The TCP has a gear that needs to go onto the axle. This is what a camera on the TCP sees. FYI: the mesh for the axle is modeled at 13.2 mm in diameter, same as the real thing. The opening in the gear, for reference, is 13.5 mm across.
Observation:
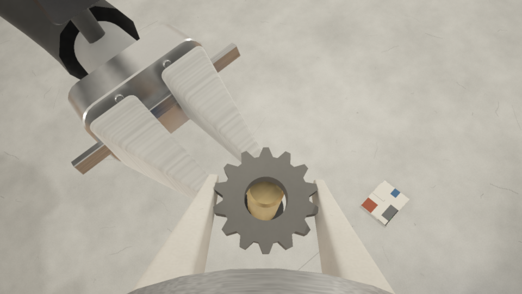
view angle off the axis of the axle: 12 degrees
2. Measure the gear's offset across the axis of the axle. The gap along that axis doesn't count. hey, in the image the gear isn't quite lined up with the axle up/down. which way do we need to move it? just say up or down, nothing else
up
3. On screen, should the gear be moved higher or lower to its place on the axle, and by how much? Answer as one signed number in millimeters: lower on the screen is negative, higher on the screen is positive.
+5.4 mm
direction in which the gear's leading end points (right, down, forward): [-0.02, 0.31, 0.95]
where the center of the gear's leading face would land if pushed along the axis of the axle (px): (264, 203)
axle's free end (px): (265, 187)
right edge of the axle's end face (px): (282, 187)
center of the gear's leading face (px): (265, 201)
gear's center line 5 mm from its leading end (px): (265, 199)
